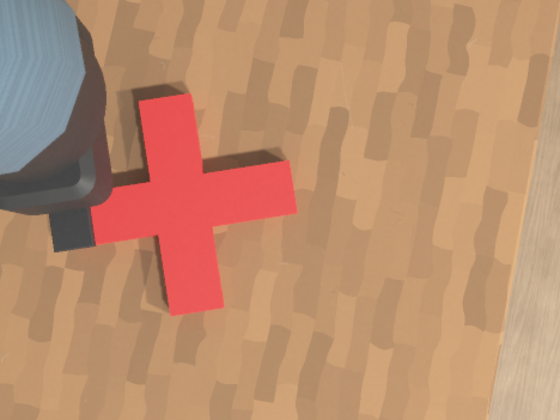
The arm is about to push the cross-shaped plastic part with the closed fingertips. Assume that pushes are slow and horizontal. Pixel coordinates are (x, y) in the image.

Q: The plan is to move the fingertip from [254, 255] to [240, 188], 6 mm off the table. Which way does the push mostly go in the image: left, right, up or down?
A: up

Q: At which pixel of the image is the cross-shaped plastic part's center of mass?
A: [181, 204]

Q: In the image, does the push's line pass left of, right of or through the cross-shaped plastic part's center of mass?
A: Right of it

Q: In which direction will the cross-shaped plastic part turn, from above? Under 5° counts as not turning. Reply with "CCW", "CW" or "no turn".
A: CCW
